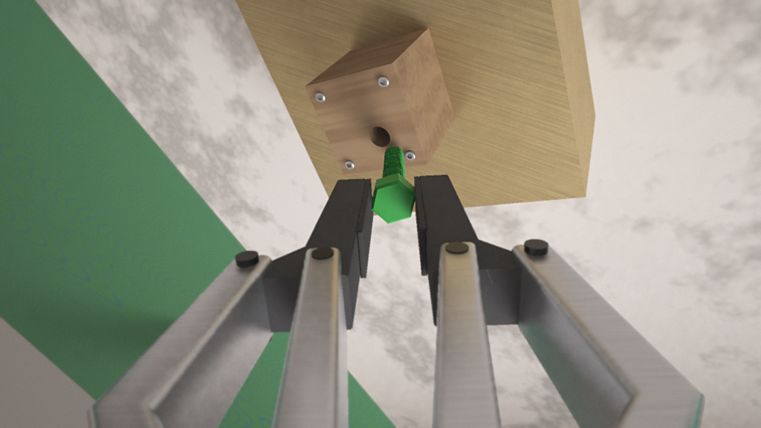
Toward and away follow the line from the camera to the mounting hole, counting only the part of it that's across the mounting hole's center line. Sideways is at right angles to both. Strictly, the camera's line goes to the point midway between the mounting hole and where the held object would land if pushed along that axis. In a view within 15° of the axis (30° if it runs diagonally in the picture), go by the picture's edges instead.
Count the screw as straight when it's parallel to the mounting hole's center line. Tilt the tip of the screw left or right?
Right

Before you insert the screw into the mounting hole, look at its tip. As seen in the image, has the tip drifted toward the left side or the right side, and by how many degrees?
The left side, 8 degrees

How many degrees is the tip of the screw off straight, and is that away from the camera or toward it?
25°, away from the camera

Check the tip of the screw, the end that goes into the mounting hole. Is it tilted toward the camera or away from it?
Away from it

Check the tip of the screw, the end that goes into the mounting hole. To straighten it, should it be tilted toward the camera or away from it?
Toward the camera

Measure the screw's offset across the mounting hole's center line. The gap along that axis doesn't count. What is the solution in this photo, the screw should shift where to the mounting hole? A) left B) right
A
